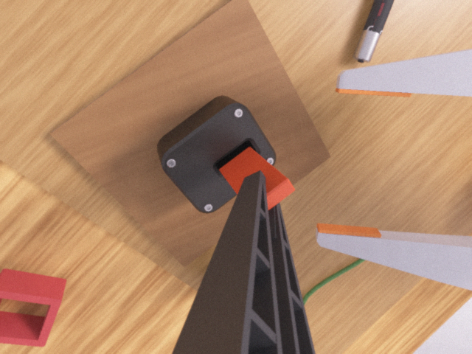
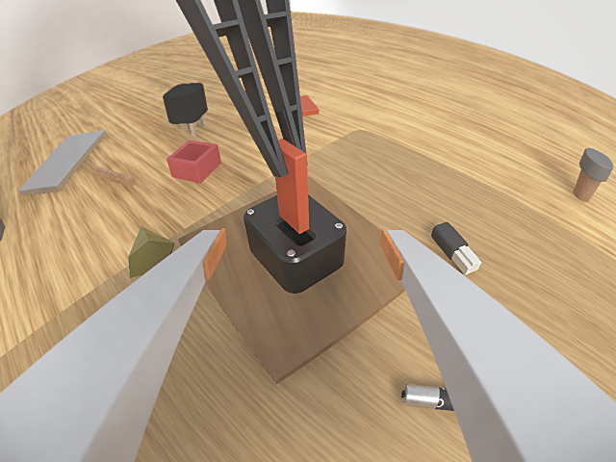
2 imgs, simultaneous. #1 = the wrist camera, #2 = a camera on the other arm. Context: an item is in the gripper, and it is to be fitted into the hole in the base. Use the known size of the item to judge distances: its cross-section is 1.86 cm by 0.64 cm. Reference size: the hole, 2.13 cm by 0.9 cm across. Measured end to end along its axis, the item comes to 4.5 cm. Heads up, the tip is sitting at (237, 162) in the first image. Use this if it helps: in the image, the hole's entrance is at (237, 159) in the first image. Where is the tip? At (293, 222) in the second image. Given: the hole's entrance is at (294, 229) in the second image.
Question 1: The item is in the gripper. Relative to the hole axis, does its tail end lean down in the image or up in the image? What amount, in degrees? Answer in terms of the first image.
0.0°
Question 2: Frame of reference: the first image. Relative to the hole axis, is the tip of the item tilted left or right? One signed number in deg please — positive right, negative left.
0.0
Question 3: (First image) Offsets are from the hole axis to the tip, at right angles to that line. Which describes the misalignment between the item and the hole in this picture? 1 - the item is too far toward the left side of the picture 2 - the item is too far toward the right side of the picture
1
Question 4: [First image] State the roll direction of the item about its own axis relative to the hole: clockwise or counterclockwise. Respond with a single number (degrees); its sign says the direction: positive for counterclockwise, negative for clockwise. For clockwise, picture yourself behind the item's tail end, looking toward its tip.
0.0
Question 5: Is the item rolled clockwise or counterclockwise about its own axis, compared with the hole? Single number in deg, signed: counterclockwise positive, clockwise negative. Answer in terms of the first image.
0.0
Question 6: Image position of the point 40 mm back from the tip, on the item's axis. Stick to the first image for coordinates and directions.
(267, 194)
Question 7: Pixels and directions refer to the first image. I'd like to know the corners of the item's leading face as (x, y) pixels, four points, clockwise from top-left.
(220, 169), (248, 147), (254, 155), (225, 177)
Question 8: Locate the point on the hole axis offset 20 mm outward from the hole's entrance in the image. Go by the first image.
(250, 172)
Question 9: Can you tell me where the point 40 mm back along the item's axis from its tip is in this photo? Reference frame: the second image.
(289, 156)
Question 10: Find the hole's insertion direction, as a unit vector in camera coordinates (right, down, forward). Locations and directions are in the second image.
[0.04, 0.72, 0.70]
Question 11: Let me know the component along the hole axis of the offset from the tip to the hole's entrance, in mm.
4 mm
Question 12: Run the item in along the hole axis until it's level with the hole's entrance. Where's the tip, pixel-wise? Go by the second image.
(294, 227)
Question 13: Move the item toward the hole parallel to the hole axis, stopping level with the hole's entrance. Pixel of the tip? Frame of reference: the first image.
(235, 160)
